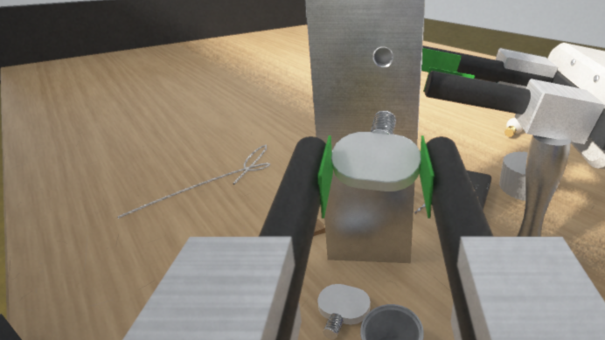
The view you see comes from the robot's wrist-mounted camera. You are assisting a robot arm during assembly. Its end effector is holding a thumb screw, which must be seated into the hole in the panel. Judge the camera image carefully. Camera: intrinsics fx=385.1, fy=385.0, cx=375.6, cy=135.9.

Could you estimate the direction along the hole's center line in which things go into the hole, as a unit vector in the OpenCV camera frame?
[0.06, -0.44, 0.90]
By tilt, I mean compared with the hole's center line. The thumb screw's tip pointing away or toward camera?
toward
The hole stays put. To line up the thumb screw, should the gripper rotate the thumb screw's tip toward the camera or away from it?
Rotate the tip 21° away from the camera.
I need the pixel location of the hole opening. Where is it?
[383, 57]
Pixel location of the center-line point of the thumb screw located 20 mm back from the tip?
[377, 151]
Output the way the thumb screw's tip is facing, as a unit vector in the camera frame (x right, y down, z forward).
[0.17, -0.72, 0.68]
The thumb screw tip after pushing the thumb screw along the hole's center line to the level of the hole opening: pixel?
[388, 76]
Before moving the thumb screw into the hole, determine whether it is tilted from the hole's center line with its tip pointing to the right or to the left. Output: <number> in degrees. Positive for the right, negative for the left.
4
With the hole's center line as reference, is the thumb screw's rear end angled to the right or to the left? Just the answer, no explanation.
left
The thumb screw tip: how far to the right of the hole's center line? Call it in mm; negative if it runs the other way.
4.7
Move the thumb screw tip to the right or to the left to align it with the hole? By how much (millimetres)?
4.7 mm left
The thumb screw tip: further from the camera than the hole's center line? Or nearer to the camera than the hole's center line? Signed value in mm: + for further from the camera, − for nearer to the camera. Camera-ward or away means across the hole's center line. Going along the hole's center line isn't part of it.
11.2
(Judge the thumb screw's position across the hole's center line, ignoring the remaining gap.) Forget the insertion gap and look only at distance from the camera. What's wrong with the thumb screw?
Too far from the camera.
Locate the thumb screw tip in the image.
[385, 118]
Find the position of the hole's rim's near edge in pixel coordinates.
[384, 47]
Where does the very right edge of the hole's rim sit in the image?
[392, 58]
